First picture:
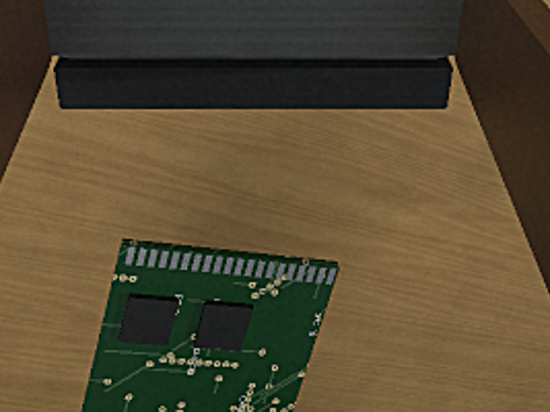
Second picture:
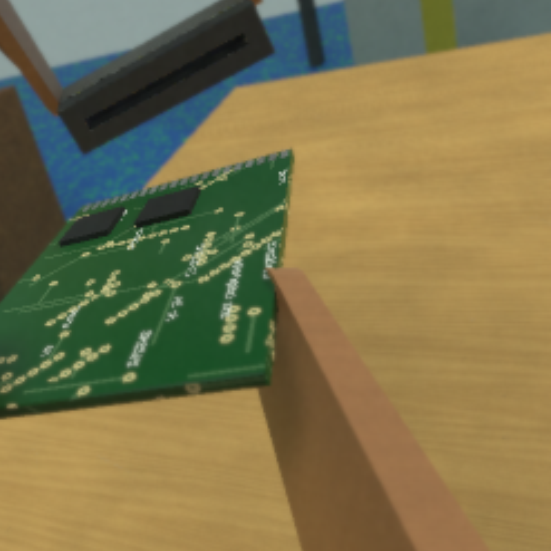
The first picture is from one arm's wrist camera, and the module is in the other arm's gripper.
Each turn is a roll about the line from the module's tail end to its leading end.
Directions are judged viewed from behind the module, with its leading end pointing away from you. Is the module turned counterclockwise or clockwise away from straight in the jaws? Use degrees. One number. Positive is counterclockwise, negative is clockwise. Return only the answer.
22
